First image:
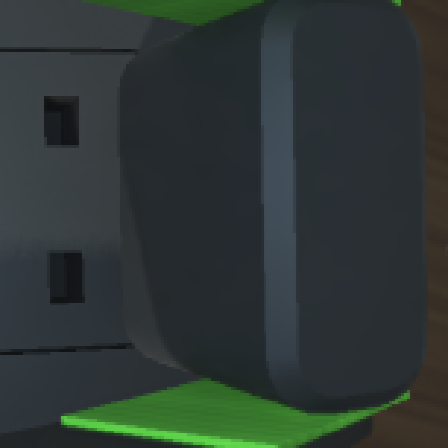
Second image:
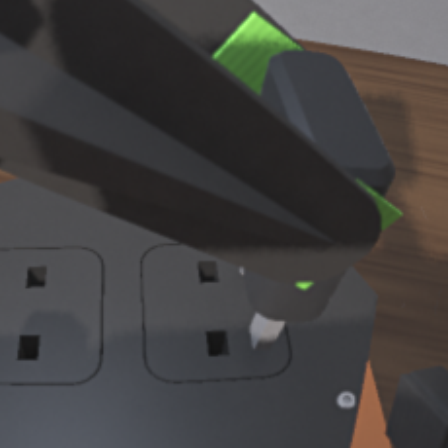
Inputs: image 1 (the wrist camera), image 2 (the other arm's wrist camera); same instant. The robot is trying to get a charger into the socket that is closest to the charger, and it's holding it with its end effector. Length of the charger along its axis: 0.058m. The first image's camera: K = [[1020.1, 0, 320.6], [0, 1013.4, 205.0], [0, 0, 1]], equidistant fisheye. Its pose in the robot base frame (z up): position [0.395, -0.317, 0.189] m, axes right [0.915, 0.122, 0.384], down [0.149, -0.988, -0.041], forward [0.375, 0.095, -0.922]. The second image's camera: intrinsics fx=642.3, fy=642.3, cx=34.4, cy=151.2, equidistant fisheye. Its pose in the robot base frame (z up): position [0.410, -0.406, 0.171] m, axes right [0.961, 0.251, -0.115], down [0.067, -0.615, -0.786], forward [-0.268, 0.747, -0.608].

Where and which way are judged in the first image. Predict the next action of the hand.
Swing the charger's rear end 8° left, pivoting on its tip. Move the charger 9.5 mm left and 0.6 mm toward the top of the picture. Then slide it straight in.
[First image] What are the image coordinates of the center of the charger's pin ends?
[133, 203]
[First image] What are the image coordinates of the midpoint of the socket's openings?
[63, 198]
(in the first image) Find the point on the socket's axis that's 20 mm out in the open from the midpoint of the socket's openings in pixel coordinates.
[86, 191]
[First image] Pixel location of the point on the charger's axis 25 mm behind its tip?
[205, 202]
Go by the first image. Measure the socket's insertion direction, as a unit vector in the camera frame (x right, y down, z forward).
[-0.38, 0.04, 0.92]
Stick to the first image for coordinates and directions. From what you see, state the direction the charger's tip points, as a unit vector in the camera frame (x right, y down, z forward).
[-0.51, 0.01, 0.86]
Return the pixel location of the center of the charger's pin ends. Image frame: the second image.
[252, 301]
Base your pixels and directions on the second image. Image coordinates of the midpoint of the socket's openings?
[212, 305]
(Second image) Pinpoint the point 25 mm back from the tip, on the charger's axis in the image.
[283, 230]
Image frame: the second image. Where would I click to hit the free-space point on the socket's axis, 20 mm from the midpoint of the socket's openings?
[220, 249]
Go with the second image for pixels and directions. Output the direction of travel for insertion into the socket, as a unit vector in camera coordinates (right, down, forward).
[0.12, 0.79, 0.61]
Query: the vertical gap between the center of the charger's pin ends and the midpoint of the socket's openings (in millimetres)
2.2
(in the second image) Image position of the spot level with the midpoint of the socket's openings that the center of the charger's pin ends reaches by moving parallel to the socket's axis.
[251, 306]
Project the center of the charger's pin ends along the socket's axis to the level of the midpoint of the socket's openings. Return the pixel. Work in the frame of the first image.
[129, 204]
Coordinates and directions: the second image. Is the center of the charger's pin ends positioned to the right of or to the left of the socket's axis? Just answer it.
right
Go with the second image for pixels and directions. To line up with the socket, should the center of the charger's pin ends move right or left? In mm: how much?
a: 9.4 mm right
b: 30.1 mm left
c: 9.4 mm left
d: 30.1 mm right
c
